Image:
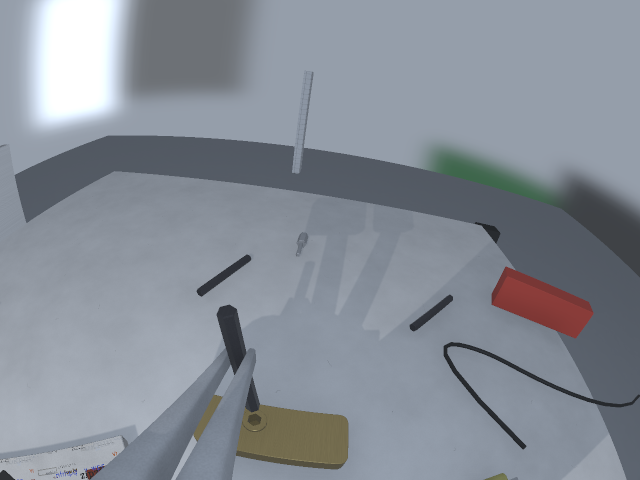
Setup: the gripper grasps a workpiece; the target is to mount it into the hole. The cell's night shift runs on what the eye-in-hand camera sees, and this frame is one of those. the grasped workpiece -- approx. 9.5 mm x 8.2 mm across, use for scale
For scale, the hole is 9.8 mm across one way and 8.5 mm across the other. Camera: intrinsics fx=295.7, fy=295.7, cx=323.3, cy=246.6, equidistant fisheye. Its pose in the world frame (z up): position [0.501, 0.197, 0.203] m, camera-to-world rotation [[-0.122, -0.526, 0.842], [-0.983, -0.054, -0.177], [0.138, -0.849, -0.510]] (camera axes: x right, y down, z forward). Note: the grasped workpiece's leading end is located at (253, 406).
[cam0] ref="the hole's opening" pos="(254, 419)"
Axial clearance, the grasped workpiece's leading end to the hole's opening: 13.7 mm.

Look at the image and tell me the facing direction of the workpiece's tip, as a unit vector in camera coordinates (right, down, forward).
[-0.02, 0.87, 0.50]
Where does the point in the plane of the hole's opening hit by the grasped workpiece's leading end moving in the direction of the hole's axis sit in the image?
(254, 415)
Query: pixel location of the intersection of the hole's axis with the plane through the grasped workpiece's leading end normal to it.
(253, 410)
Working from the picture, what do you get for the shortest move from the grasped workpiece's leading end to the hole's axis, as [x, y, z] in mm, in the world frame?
[-3.0, -0.4, 0.0]
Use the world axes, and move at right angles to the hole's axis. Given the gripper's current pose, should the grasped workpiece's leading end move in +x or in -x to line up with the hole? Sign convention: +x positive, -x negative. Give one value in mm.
-3.0
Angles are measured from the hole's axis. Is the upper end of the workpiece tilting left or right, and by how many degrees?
Left, 6.1 degrees
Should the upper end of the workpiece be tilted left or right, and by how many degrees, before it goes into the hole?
Right, 6.1 degrees
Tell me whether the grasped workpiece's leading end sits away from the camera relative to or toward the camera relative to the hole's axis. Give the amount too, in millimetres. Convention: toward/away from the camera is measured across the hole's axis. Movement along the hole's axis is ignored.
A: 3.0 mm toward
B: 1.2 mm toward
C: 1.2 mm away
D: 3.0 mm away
D
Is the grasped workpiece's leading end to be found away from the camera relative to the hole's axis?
Yes
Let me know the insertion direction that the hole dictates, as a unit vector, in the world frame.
[0.00, 0.00, -1.00]
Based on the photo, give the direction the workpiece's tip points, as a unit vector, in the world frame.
[-0.04, -0.11, -0.99]
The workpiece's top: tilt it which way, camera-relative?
Toward the camera.
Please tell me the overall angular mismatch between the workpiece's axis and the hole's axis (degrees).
6.7°
